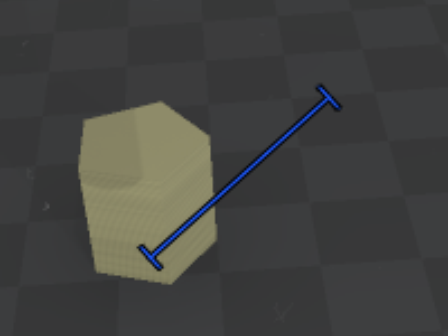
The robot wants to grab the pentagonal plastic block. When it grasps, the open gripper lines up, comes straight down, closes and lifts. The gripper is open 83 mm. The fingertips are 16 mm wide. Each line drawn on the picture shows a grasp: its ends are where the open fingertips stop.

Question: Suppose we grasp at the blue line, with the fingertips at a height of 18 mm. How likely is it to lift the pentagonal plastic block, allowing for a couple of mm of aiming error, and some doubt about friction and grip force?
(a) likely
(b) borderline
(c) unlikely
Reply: c
